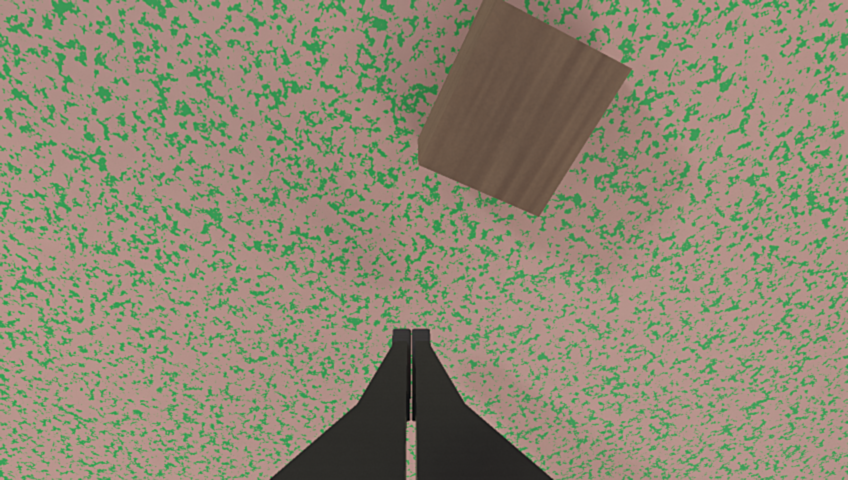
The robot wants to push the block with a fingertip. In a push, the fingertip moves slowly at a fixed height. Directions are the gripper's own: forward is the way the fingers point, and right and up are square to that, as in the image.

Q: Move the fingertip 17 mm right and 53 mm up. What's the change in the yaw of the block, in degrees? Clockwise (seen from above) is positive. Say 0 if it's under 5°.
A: 0

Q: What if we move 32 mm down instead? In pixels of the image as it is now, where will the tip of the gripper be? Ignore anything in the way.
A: (411, 423)

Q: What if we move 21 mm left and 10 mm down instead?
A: (337, 369)

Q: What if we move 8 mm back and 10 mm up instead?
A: (411, 329)

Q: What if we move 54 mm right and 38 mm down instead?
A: (581, 435)
